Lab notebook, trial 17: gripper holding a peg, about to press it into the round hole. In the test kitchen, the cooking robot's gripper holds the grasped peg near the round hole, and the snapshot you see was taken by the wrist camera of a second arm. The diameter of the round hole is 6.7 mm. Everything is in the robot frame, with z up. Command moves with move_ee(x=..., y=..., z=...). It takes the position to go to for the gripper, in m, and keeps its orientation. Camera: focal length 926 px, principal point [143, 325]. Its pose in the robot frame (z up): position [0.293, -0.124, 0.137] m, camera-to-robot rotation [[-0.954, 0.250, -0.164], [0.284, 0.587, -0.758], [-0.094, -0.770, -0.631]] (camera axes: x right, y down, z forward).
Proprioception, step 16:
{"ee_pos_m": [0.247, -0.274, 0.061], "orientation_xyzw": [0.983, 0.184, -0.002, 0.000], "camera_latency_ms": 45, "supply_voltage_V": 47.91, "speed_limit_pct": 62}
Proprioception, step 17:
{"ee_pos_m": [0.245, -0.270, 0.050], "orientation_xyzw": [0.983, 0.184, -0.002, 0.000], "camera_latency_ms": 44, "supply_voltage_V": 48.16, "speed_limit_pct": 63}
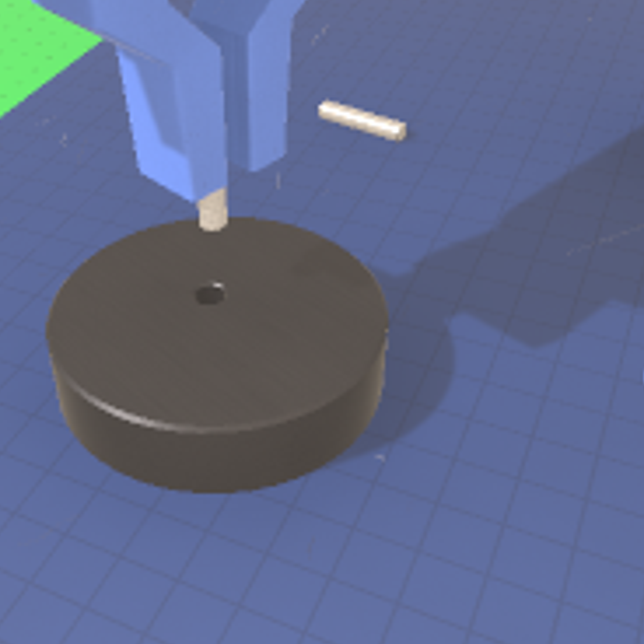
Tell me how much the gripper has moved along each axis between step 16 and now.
[-0.002, 0.004, -0.011]
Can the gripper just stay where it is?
move_ee(x=0.245, y=-0.270, z=0.050)
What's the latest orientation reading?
[0.983, 0.184, -0.002, 0.000]
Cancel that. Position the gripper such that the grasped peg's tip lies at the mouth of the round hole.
move_ee(x=0.246, y=-0.272, z=0.032)
